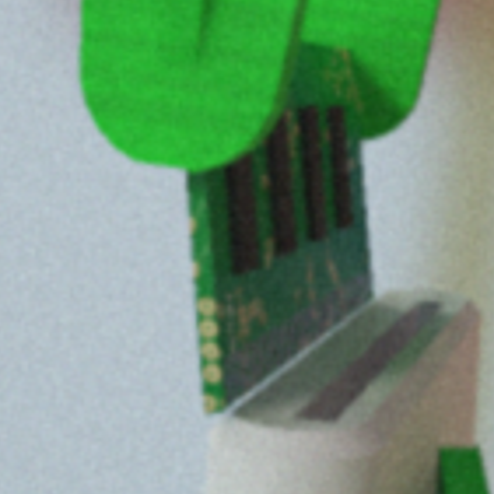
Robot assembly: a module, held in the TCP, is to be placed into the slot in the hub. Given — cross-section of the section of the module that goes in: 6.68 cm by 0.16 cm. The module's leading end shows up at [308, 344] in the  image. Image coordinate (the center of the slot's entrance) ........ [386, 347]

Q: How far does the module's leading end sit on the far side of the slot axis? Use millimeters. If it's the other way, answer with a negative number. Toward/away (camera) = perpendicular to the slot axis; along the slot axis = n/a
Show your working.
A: Leading end at [308, 344], slot at [386, 347]
Gap along the axis ≈ 0.3 mm
Pushed straight in, it lands at [307, 348]
Its miss has a component of 5.4 px towards the camera
Scale that way ≈ 1.81 px/mm
Offset = 5.4 / 1.81 = 3.0 mm
Final answer: -3.0

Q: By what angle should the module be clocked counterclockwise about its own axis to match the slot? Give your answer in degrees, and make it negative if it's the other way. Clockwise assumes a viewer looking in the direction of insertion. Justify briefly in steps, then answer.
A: Across its leading end, its midline runs from [300, 345] to [316, 344]
Matched to the slot, that would run from [300, 345] to [316, 344]
So it's rolled about 0°
Final answer: 0

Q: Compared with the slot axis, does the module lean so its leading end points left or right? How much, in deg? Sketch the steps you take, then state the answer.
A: Leading end at [308, 344]
20 mm back along its center line: [291, 142]
If it were straight, that would be at [320, 142]
The difference has a component of 28.3 px left
At about 10.07 px/mm, that's 28.3 / 10.07 = 2.8 mm
Its tail end leans asin(2.8 / 20) = 8° that way, so its leading end points right
Final answer: right, 8°

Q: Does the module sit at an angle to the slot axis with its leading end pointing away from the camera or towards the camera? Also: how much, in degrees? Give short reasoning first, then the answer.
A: If it were straight, the module would be seen about 80° from end-on
It's seen about 82° from end-on
Its tail end leans 82 - 80 = 2° away from the camera, so its leading end points towards the camera
Final answer: towards, 2°
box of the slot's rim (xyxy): [292, 300, 445, 422]
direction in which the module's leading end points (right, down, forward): [0.08, 1.00, -0.06]
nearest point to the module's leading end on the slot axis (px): [386, 344]
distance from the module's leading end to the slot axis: 8.3 mm
